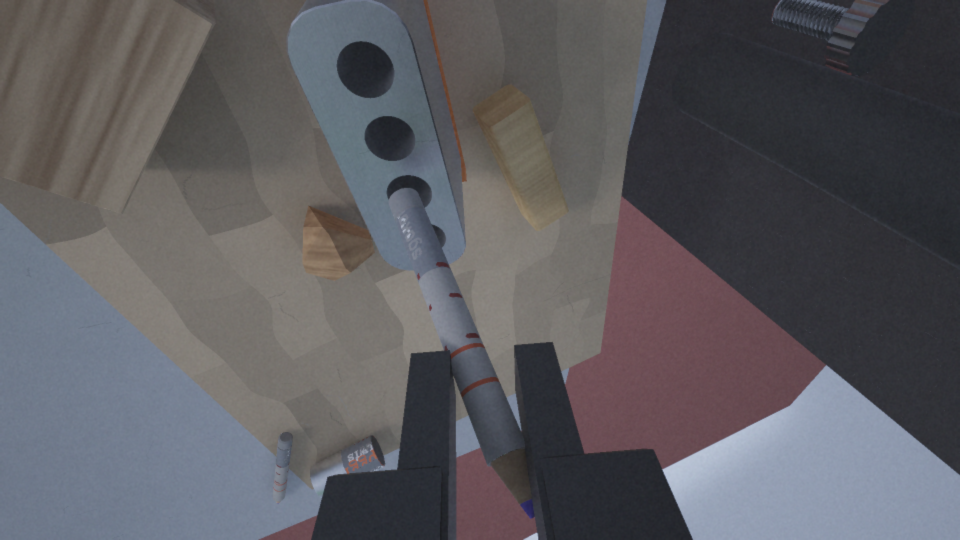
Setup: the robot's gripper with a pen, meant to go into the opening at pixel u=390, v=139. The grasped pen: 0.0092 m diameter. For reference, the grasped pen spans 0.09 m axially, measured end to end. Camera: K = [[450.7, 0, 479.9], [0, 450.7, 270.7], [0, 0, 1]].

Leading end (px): (403, 197)
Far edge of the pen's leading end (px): (401, 206)
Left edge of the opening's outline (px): (364, 135)
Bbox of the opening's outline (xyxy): [364, 115, 415, 161]
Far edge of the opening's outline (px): (388, 160)
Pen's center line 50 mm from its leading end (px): (461, 341)
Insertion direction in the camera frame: [-0.06, -0.72, 0.69]
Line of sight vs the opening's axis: 31°
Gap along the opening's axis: 11.2 mm
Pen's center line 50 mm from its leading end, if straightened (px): (390, 336)
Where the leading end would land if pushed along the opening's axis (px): (404, 175)

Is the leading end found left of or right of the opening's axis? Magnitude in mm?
Right, 5.6 mm

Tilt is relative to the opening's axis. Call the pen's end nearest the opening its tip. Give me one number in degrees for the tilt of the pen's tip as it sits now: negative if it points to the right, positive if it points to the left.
+20°

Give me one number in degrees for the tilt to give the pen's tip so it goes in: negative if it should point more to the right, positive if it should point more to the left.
-20°

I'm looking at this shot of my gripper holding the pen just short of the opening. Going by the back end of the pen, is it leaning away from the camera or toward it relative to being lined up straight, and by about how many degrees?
Away from the camera, 5°

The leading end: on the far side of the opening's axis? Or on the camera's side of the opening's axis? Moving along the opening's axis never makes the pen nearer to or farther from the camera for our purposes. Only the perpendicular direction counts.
Far side

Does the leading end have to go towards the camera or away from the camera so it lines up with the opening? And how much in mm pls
Towards, 11.8 mm
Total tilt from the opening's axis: 20°
